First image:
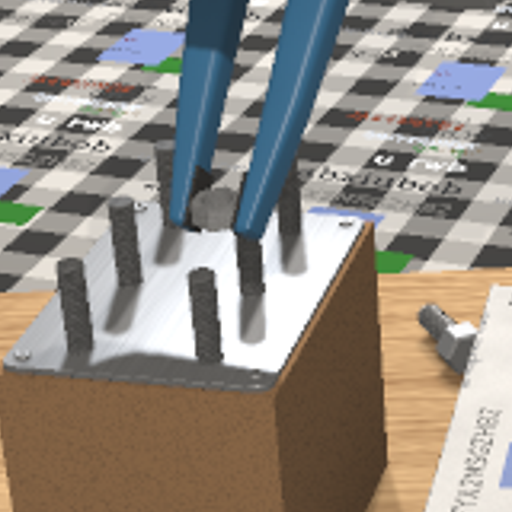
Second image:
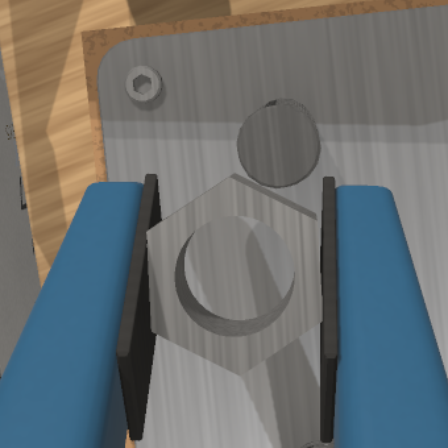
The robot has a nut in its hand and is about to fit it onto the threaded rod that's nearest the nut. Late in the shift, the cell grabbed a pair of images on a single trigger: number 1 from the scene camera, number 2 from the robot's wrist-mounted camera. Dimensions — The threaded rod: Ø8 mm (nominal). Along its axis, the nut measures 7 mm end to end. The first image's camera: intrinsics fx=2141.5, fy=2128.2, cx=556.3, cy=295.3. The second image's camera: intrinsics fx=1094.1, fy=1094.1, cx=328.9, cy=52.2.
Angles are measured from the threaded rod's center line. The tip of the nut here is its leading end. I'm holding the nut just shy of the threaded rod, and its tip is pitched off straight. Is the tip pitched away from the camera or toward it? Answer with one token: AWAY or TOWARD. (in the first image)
AWAY
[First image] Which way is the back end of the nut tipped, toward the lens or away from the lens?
Toward the lens
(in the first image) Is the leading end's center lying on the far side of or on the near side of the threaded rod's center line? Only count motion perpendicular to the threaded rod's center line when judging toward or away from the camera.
Far side
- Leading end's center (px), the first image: (219, 220)
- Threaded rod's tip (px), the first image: (200, 273)
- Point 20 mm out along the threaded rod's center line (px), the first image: (194, 208)
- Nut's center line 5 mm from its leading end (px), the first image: (217, 204)
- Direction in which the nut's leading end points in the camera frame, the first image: [0.02, 0.86, 0.51]
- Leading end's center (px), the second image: (239, 264)
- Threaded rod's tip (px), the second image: (278, 146)
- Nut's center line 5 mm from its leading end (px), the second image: (236, 272)
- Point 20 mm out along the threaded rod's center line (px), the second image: (272, 163)
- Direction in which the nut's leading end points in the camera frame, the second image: [-0.03, 0.06, 1.00]
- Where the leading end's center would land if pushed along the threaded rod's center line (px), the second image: (247, 240)
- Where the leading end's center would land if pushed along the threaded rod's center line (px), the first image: (223, 260)
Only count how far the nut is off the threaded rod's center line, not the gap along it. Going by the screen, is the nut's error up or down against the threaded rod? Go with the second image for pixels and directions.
The error is down on the screen.
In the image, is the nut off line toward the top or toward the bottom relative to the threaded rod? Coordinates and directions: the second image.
Toward the bottom
